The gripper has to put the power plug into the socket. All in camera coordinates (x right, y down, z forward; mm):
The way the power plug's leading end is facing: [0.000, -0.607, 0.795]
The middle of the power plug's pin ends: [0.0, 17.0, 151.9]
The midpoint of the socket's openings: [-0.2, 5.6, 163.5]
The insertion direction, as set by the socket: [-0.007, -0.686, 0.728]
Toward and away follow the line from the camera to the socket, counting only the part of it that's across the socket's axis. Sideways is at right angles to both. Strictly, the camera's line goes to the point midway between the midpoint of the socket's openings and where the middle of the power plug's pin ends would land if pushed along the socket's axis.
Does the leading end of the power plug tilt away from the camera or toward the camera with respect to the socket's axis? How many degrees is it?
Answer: 6° away

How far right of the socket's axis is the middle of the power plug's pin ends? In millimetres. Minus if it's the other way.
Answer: 0

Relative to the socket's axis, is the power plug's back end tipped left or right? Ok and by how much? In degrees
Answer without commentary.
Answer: 0°

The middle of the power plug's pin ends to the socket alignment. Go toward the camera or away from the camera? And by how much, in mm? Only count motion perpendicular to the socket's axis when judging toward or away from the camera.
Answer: 0 mm
